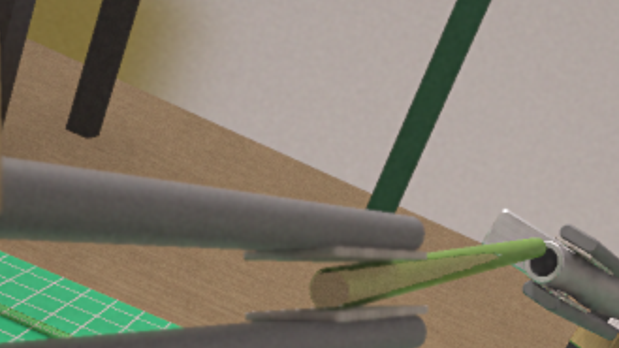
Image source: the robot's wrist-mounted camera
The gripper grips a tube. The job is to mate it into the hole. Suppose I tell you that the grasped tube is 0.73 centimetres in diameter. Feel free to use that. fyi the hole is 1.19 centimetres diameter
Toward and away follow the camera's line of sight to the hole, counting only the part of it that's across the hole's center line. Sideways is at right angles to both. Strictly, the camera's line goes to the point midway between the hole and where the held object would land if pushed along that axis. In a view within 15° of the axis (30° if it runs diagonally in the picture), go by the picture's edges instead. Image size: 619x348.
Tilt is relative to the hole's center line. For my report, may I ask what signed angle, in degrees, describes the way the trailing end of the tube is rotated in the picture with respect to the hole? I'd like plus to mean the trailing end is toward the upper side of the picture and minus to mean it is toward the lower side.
-7°
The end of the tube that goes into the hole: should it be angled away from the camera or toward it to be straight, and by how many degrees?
Toward the camera, 18°
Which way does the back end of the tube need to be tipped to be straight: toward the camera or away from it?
The back end needs to be tipped away from the camera.
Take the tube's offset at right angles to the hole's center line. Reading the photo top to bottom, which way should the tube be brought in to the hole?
Toward the bottom
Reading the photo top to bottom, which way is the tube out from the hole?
Toward the top
